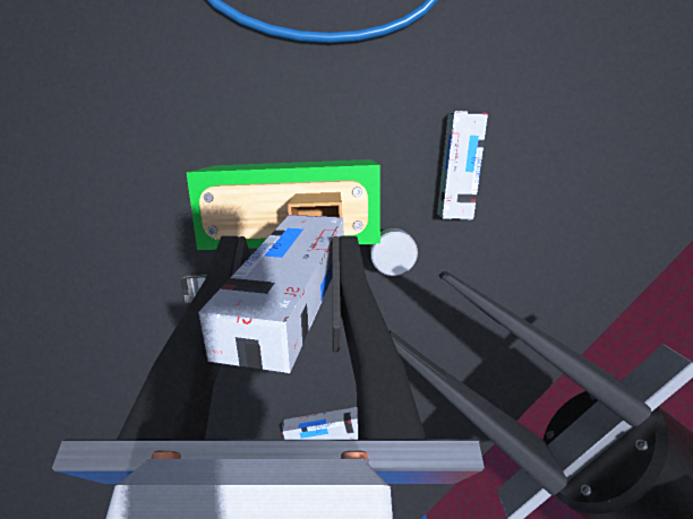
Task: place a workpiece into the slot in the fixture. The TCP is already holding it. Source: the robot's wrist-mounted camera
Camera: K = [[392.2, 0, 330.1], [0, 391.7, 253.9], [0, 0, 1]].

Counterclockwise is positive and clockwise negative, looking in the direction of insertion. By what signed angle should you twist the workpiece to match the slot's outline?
+2°

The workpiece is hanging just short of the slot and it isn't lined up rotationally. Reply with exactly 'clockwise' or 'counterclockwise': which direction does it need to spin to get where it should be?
counterclockwise

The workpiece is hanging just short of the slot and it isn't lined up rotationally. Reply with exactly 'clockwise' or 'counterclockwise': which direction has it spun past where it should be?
clockwise

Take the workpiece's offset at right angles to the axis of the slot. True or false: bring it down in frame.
True

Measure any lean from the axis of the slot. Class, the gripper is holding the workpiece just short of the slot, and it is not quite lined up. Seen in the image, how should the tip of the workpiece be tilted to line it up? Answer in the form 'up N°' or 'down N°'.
down 9°

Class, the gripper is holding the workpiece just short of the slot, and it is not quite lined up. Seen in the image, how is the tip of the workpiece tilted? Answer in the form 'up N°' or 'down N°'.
up 9°

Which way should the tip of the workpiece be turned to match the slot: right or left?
Left

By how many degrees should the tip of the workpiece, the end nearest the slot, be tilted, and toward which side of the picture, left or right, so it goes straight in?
12° to the left

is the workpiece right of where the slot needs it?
yes

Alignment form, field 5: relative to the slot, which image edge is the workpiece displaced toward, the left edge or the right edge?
Right edge

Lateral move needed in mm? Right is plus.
-2 mm
